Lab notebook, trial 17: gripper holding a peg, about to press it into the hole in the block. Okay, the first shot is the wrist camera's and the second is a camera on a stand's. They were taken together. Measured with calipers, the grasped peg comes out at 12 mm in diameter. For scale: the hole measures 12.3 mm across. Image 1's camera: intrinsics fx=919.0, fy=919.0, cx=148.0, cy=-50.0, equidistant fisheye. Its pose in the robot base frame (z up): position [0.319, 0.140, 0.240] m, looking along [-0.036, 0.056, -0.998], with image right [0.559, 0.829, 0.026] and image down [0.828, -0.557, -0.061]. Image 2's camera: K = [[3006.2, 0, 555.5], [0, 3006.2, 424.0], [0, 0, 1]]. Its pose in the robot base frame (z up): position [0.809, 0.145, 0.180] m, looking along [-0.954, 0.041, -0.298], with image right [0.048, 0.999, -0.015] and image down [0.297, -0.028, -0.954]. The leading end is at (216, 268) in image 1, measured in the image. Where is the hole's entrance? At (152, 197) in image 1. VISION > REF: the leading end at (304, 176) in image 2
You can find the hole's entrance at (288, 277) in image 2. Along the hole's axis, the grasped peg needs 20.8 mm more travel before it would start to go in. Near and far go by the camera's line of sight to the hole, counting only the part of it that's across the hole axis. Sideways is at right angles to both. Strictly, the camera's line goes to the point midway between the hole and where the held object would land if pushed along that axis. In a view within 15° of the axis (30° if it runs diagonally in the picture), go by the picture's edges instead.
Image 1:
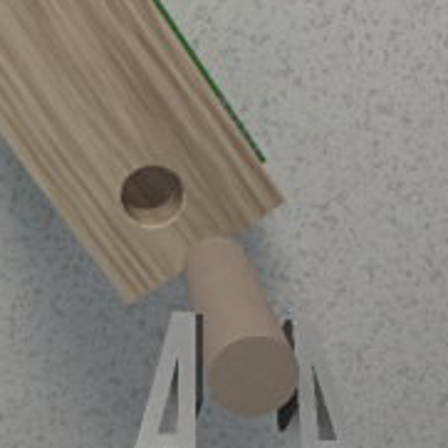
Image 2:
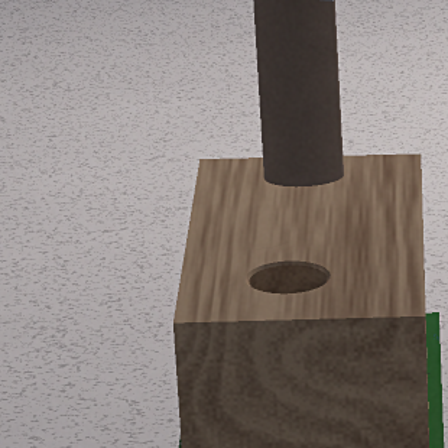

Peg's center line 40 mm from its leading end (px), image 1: (248, 359)
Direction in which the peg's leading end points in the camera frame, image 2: [0.03, 0.94, 0.34]
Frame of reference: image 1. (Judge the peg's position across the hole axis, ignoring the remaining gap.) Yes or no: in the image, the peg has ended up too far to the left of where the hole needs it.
No
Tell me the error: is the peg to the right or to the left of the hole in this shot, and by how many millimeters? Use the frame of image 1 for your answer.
To the right, 6 millimeters
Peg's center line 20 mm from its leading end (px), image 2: (296, 44)
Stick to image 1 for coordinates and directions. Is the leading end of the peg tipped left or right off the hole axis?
Right
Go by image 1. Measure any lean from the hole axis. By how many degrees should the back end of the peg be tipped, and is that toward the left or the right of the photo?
2°, toward the right.
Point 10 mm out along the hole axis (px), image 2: (285, 217)
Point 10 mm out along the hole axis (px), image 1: (158, 214)
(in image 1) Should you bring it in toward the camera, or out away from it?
In toward the camera
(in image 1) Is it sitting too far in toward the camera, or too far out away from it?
Too far out away from it
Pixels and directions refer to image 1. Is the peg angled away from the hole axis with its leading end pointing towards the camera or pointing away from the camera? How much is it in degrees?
Away, 6°
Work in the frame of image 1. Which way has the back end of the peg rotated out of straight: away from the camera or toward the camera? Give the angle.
Toward the camera, 6°
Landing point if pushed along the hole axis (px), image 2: (310, 303)
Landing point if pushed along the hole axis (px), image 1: (197, 227)
